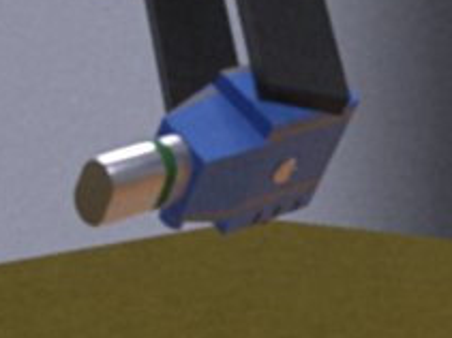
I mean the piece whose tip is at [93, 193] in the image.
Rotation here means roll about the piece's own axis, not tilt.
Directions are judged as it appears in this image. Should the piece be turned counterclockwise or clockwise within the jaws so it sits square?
clockwise
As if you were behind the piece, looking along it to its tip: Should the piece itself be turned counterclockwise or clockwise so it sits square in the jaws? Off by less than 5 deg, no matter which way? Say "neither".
counterclockwise
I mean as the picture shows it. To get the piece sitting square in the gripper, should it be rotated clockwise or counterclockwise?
clockwise
